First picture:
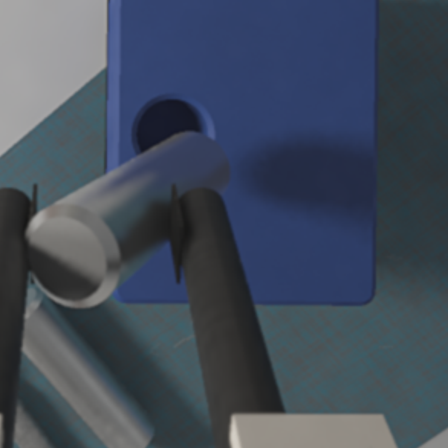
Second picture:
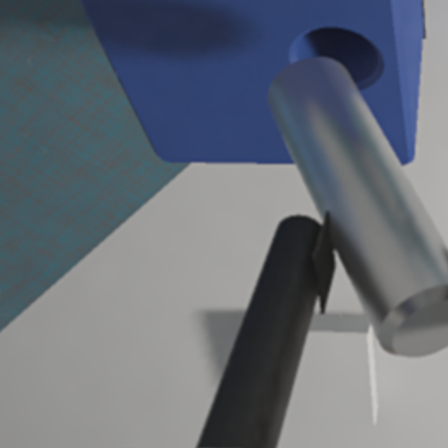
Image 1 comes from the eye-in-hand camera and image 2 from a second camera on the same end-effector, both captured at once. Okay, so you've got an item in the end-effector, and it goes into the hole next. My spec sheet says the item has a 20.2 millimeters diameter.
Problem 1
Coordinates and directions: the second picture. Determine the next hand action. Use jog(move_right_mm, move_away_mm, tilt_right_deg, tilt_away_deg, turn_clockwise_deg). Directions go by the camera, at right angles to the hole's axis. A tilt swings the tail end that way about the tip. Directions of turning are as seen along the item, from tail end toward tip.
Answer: jog(6.0, 6.3, -23, 15, 0)
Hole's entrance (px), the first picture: [172, 135]
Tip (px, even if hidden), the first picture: [195, 167]
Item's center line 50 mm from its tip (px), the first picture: [120, 220]
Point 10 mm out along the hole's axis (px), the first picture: [176, 137]
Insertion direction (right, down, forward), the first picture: [0.00, 0.00, 1.00]
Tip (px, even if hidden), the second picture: [307, 88]
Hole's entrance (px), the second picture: [336, 61]
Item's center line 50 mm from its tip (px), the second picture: [383, 235]
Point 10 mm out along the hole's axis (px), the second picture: [332, 91]
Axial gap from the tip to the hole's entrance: 15.6 mm
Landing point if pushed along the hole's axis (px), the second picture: [314, 39]
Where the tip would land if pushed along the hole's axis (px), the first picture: [187, 161]
